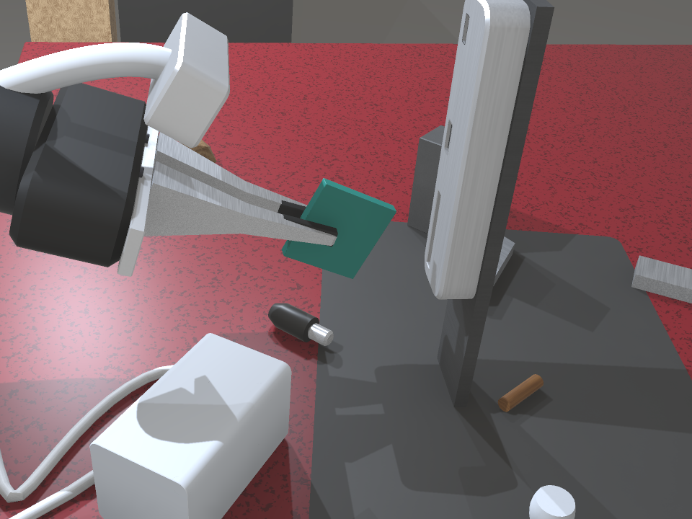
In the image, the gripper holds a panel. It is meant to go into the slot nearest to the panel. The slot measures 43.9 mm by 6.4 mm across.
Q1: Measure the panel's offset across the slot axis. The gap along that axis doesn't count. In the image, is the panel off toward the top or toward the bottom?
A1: Bottom
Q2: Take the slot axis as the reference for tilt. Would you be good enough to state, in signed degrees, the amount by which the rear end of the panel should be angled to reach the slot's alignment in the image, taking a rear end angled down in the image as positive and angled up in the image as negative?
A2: +18°
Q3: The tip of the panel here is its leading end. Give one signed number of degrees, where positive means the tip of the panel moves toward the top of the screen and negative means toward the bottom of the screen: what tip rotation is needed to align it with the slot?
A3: 18
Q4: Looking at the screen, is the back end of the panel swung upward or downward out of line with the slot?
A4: upward
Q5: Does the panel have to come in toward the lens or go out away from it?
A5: out
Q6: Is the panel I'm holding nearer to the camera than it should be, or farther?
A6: It's nearer than it should be.
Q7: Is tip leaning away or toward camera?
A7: away
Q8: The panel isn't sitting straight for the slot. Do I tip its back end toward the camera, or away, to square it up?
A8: Away
